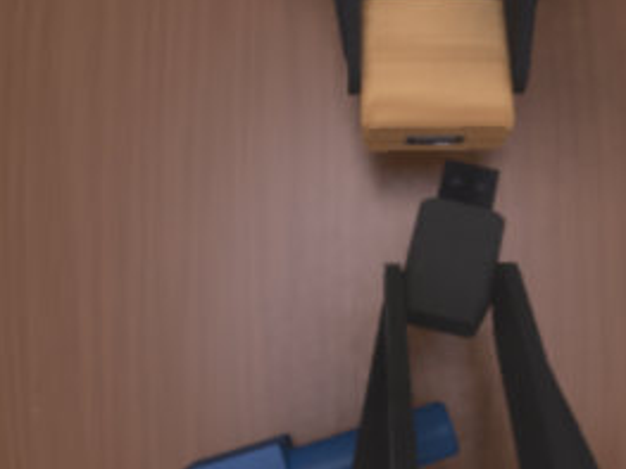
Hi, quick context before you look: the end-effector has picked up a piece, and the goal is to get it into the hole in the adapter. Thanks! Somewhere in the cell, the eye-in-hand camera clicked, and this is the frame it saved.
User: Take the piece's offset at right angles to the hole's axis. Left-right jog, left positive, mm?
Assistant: 7.6 mm
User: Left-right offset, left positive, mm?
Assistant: -7.6 mm
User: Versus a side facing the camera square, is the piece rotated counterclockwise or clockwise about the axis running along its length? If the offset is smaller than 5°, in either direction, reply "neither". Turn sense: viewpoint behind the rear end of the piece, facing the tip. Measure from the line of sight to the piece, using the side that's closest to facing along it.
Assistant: neither
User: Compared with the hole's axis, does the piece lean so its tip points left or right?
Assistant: Right
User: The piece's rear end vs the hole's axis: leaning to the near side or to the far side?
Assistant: Near side
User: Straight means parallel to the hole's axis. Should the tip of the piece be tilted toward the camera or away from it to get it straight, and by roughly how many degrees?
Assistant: Toward the camera, 23°
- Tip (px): (471, 169)
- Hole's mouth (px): (434, 140)
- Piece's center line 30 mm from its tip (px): (446, 288)
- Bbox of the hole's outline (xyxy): [406, 136, 463, 143]
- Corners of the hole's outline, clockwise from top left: (408, 137), (463, 136), (460, 143), (406, 143)
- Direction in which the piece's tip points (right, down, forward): [0.24, -0.82, 0.52]
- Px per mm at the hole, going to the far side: 1.4
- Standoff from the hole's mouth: 7.7 mm
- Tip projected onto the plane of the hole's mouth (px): (469, 135)
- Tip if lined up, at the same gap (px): (436, 173)
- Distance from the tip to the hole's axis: 7.8 mm
